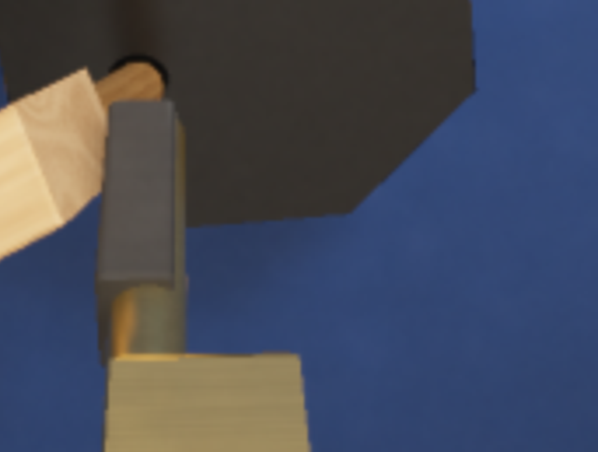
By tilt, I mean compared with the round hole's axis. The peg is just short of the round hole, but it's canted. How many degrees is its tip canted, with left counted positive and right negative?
-12°

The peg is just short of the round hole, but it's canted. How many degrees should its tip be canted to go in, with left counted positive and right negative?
+12°

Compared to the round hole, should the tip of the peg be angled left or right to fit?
Left.

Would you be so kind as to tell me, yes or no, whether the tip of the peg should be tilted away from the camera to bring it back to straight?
No
